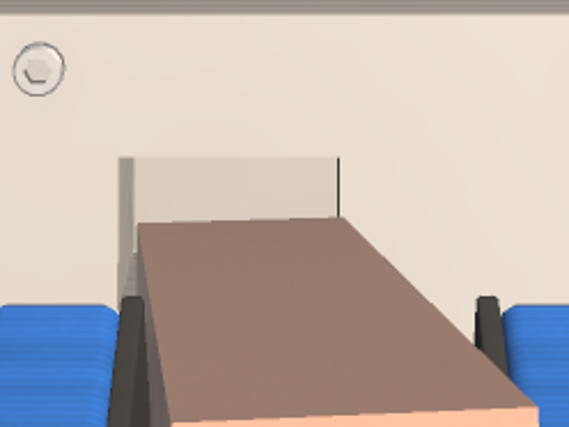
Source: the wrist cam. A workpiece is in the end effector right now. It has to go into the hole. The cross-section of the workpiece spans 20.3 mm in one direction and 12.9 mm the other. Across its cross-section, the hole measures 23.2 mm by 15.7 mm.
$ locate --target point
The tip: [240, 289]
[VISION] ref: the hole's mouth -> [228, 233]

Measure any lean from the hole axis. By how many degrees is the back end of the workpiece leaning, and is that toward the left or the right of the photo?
5.5°, toward the right.
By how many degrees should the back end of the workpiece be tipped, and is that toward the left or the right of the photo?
5.5°, toward the left.
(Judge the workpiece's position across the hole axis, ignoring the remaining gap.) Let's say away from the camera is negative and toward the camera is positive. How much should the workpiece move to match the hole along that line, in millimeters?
+1.2 mm
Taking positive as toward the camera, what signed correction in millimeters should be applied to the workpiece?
+1.2 mm
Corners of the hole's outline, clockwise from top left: [118, 157], [339, 157], [339, 311], [117, 311]
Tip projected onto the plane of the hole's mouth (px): [244, 247]
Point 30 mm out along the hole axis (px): [212, 355]
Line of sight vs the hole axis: 19.2°
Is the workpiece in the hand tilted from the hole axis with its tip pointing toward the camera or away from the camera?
Away
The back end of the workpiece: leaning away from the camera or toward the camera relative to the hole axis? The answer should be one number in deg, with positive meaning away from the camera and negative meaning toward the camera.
-12.0
